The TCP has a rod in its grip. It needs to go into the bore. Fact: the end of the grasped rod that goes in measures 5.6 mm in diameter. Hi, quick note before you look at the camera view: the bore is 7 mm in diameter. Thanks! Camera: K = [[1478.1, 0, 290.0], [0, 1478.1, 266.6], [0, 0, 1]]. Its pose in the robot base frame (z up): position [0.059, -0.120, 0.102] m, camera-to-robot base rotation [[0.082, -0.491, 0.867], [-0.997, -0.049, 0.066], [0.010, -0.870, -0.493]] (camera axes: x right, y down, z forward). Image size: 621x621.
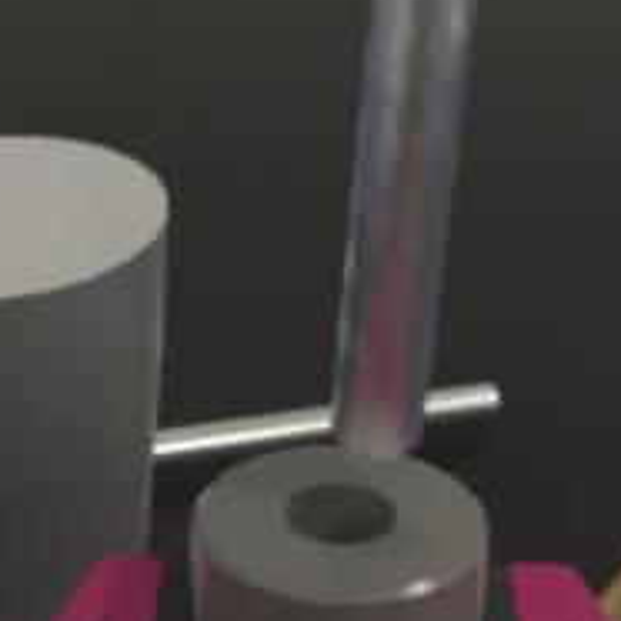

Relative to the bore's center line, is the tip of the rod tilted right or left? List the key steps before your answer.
Tip at (375, 442)
20 mm back along its center line: (408, 140)
If it were straight, that would be at (388, 131)
The difference has a component of 20.0 px right
At about 17.72 px/mm, that's 20.0 / 17.72 = 1.1 mm
Its back end leans asin(1.1 / 20) = 3° that way, so its tip points left
=> Left
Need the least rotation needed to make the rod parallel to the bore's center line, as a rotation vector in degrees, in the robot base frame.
[-3, 4, 0]
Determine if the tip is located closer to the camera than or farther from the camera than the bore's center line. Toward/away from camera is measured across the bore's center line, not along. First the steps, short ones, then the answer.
Tip at (375, 442), bore at (340, 513)
Gap along the axis ≈ 3.0 mm
Pushed straight in, it lands at (373, 484)
Its miss has a component of 30.4 px farther from the camera
Scale that way ≈ 8.3 px/mm
Offset = 30.4 / 8.3 = 3.7 mm
=> Farther
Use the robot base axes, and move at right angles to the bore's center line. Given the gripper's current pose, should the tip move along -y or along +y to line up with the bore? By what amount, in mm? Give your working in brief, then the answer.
Move right ≈ -2.0 mm, along [0.02, -1.00, 0.00]
Move farther from the camera ≈ -3.7 mm, along [0.99, 0.02, -0.14]
y: -2.0 × -1.0 + -3.7 × 0.02 = 1.9 mm
=> 1.9 mm +y
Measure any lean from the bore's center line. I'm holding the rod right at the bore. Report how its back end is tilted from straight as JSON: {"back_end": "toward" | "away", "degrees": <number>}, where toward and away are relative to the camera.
{"back_end": "toward", "degrees": 4}
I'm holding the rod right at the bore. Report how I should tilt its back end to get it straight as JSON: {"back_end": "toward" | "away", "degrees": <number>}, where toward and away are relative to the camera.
{"back_end": "away", "degrees": 4}
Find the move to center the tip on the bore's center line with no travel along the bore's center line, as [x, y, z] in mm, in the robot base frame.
[-3.7, 1.9, 0.5]
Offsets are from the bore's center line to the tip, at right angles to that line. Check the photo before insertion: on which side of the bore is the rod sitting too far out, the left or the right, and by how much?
The right, 2.0 mm
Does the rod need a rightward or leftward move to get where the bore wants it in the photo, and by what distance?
Leftward, 2.0 mm
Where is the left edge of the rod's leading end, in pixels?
(343, 439)
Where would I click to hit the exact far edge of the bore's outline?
(342, 483)
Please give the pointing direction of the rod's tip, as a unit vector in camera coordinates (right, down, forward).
[-0.07, 0.90, 0.43]
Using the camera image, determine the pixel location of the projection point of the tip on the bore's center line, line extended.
(341, 469)
